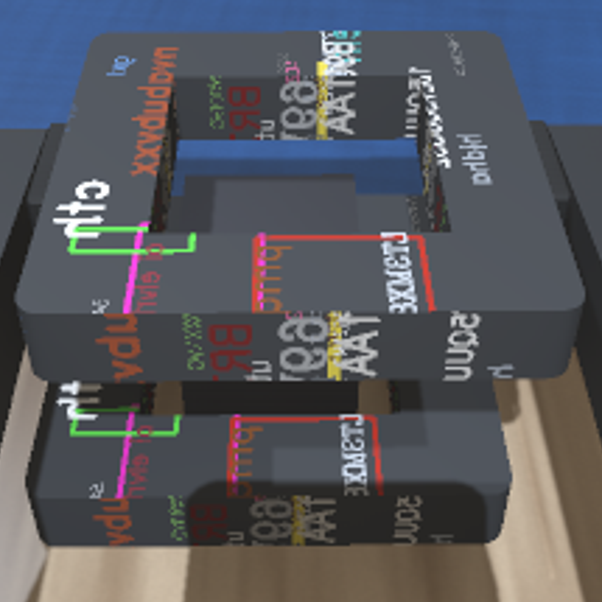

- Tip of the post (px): [268, 227]
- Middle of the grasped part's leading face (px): [298, 213]
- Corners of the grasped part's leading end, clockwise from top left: [102, 94], [490, 91], [573, 380], [26, 384]
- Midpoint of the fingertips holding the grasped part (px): [297, 157]
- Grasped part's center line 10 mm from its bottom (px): [298, 148]
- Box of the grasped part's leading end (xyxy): [26, 91, 573, 384]
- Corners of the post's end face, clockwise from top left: [185, 175], [354, 174], [364, 288], [170, 289]
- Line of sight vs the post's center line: 51°
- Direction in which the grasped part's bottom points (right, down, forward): [0.00, 0.77, 0.63]
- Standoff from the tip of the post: 1.8 mm
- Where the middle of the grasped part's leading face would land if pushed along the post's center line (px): [298, 223]
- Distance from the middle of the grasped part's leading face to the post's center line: 3.9 mm
